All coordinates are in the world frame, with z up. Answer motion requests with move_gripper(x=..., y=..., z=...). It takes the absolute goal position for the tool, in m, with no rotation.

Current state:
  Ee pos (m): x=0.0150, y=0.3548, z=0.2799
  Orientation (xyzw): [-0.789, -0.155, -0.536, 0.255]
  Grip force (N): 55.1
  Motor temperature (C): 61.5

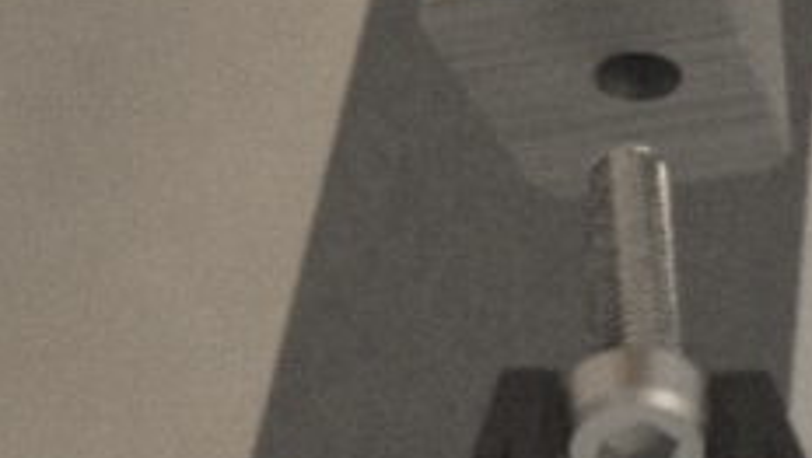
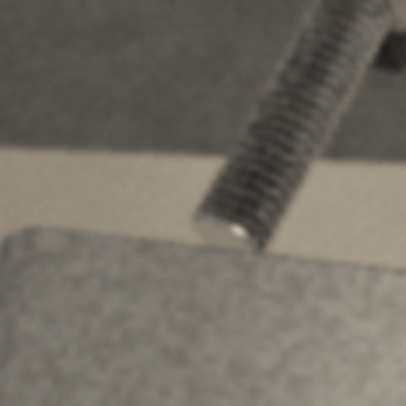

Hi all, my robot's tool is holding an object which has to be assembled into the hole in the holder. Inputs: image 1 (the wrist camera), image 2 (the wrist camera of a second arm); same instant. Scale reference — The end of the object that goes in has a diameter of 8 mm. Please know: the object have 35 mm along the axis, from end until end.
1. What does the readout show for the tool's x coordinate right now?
0.0150 m
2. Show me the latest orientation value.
[-0.789, -0.155, -0.536, 0.255]
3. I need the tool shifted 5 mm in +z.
move_gripper(x=0.0150, y=0.3548, z=0.2849)
